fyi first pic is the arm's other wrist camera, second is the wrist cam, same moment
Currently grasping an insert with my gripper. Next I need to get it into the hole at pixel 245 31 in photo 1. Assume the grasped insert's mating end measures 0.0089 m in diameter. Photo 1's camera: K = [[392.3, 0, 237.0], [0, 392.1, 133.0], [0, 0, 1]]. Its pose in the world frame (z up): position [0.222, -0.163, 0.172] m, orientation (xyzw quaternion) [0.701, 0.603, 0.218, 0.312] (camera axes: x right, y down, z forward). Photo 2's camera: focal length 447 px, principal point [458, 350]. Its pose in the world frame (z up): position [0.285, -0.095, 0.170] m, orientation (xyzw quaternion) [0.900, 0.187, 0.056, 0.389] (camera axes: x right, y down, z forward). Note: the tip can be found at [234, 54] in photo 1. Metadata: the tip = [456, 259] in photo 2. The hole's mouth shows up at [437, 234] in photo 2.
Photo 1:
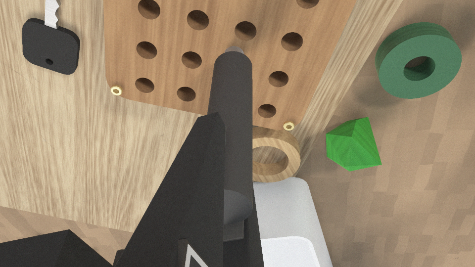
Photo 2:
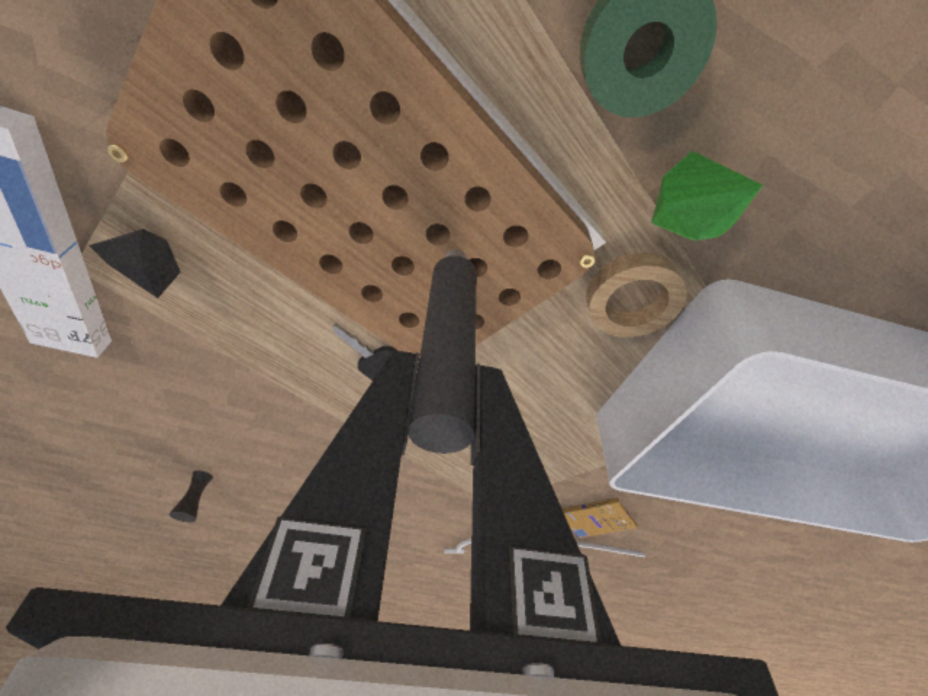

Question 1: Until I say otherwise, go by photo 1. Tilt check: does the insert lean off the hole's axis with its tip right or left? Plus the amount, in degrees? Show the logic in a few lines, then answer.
Tip at [234, 54]
50 mm back along its center line: [228, 129]
If it were straight, that would be at [223, 131]
The difference has a component of 5.2 px right
At about 2.8 px/mm, that's 5.2 / 2.8 = 1.9 mm
Its tail end leans asin(1.9 / 50) = 2° that way, so its tip points left
So: left, 2 deg
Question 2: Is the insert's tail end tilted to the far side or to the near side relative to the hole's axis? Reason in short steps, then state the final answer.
Tip at [234, 54]
50 mm back along its center line: [228, 129]
If it were straight, that would be at [223, 131]
The difference has a component of 2.7 px to the near side
At about 1.99 px/mm, that's 2.7 / 1.99 = 1.4 mm
Its tail end leans asin(1.4 / 50) = 2° that way, so its tip points to the far side
So: near side
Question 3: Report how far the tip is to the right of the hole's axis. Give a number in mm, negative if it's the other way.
-3.7
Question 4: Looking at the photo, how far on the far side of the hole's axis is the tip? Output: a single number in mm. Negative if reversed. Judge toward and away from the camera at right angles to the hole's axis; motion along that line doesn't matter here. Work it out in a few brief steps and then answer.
Photo 1: tip at [234, 54], hole at [245, 31]
Photo 2: tip at [456, 259], hole at [437, 234]
Let g be the gap along the axis, d the offset away from photo 1's camera, and s the offset to the right in photo 1
s ≈ -3.7 mm
In photo 1 it looks 10.5 mm out along the axis: 0.5 g + 0.86 d + 0.02 s = 10.5
In photo 2 it looks 8.4 mm across the axis (right is positive): 0.87 d + 0.49 s = 8.4
Solving: g = 1.0 mm, d = 11.7 mm
So: +11.7
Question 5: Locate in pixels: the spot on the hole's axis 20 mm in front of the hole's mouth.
[242, 57]
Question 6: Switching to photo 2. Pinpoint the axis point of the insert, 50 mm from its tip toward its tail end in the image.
[448, 345]
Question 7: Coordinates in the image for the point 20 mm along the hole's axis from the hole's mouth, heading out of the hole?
[433, 265]
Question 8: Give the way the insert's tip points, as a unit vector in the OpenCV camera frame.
[0.04, -0.69, 0.72]
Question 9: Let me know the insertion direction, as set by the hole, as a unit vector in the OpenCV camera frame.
[0.04, -0.72, 0.69]
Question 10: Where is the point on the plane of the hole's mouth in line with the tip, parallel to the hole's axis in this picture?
[456, 258]
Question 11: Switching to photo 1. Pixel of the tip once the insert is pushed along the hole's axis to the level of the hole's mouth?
[234, 53]
